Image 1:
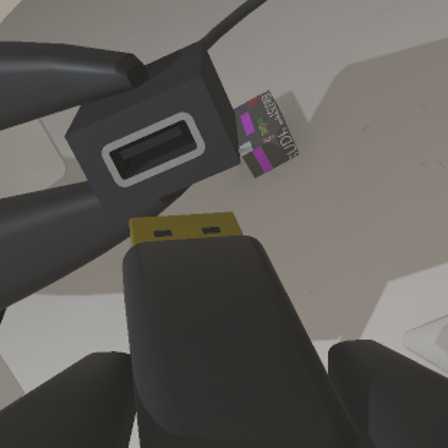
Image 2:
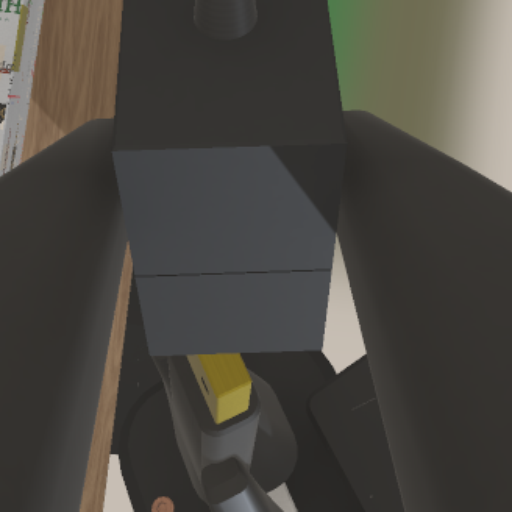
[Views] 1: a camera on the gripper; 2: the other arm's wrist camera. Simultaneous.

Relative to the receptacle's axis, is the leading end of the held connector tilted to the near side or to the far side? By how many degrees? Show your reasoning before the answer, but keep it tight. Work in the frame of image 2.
Leading end at [213, 342]
50 mm back along its center line: [211, 442]
If it were straight, that would be at [223, 486]
The difference has a component of 43.1 px to the far side
At about 6.56 px/mm, that's 43.1 / 6.56 = 6.6 mm
Its rear end leans asin(6.6 / 50) = 8° that way, so its leading end points to the near side
Final answer: 8° to the near side
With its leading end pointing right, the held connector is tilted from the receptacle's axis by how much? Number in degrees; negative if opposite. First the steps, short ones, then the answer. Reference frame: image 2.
Leading end at [213, 342]
50 mm back along its center line: [211, 442]
If it were straight, that would be at [223, 486]
The difference has a component of 10.0 px left
At about 6.33 px/mm, that's 10.0 / 6.33 = 1.6 mm
Its rear end leans asin(1.6 / 50) = 2° that way, so its leading end points right
Final answer: 2
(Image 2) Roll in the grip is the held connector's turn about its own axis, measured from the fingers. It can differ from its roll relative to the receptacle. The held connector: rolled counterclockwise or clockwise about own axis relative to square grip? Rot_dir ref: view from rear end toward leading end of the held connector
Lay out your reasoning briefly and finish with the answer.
Across its leading end, its midline runs from [195, 350] to [231, 334]
Square in the fingers, that would run from [195, 349] to [231, 334]
So it's rolled about 2° clockwise
Final answer: Clockwise
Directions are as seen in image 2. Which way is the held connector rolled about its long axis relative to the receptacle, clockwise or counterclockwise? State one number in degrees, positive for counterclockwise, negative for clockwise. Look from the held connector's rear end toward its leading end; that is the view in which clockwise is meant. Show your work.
Across its leading end, its midline runs from [195, 350] to [231, 334]
Matched to the receptacle, that would run from [194, 342] to [232, 341]
So it's rolled about 23° clockwise
Final answer: -23
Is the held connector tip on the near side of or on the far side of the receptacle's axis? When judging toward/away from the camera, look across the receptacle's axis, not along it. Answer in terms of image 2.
Far side
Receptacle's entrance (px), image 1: [153, 150]
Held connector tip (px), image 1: [182, 232]
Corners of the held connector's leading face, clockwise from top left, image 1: [129, 217], [233, 210], [233, 246], [131, 253]
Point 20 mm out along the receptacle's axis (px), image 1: [144, 197]
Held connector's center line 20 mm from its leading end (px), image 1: [204, 308]
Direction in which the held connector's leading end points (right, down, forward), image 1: [-0.16, -0.40, 0.90]
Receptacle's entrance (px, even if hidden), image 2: [232, 238]
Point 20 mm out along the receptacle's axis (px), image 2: [235, 338]
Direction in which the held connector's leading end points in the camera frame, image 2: [0.03, -0.58, -0.81]
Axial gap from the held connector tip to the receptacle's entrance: 30.0 mm
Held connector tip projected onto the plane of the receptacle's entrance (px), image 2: [203, 198]
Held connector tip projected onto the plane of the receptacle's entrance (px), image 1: [187, 154]
